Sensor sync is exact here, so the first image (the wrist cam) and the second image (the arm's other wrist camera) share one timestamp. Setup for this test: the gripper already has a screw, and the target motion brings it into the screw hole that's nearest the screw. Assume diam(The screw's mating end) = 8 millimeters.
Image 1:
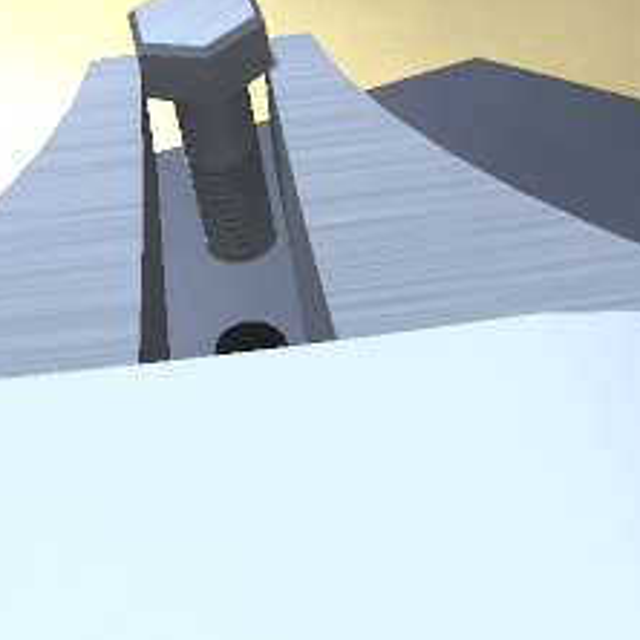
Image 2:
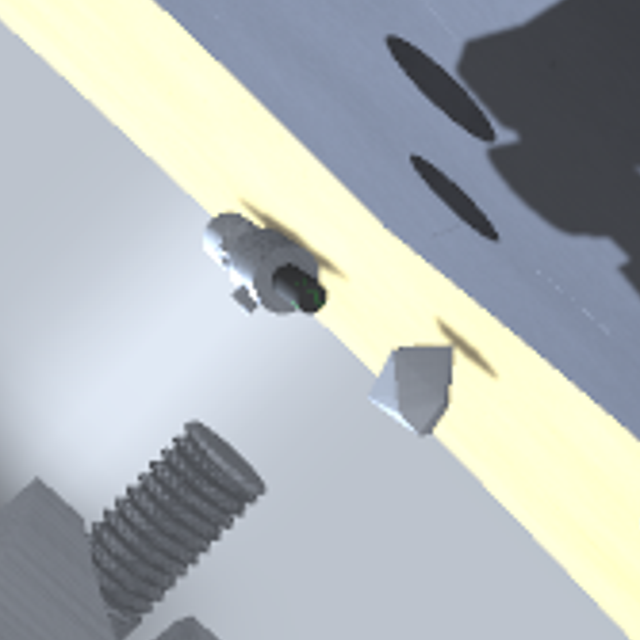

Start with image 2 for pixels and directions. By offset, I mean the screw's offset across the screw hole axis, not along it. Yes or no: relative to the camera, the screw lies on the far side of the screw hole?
No
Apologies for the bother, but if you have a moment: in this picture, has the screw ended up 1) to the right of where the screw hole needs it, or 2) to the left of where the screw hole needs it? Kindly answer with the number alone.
1
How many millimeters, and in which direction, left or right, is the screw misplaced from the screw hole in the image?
1.6 mm, right
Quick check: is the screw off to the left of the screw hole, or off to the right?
It's off to the right.
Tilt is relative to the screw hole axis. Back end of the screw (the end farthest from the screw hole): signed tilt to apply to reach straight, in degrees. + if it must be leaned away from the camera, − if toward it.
-8°
